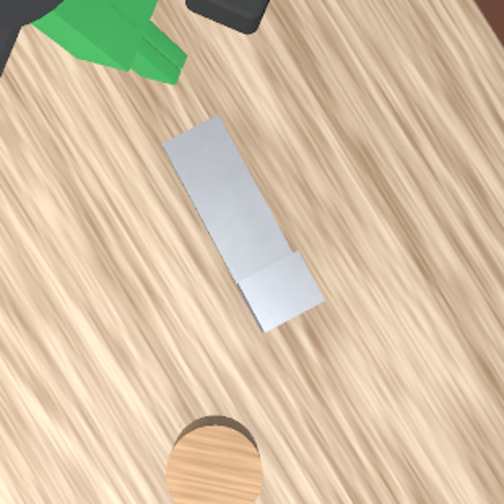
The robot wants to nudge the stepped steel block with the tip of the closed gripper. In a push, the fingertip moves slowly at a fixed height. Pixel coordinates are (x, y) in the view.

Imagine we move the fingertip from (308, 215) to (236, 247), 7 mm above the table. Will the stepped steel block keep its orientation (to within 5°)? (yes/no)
no
